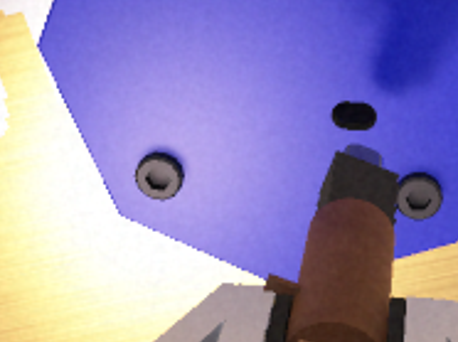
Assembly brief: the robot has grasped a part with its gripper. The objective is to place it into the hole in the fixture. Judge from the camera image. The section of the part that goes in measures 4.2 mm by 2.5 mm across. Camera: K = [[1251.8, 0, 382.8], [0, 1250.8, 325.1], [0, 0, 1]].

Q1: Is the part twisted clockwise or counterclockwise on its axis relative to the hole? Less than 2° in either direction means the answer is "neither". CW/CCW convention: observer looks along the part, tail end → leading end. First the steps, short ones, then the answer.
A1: Across its leading end, its midline runs from [344, 149] to [381, 164]
Matched to the hole, that would run from [342, 155] to [383, 158]
So it's rolled about 18° clockwise
=> Clockwise
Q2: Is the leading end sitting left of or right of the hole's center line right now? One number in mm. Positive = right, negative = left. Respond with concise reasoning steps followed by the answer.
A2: Leading end at [363, 156], hole at [354, 116]
Gap along the axis ≈ 10.2 mm
Pushed straight in, it lands at [368, 120]
Its miss has a component of 14.6 px right
Scale that way ≈ 9.06 px/mm
Offset = 14.6 / 9.06 = 1.6 mm
=> +1.6
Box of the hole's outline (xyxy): [332, 102, 375, 129]
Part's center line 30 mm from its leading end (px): [342, 302]
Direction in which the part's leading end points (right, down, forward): [0.04, -0.52, 0.85]
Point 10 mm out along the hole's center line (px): [348, 151]
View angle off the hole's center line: 21°
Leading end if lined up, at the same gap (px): [348, 152]
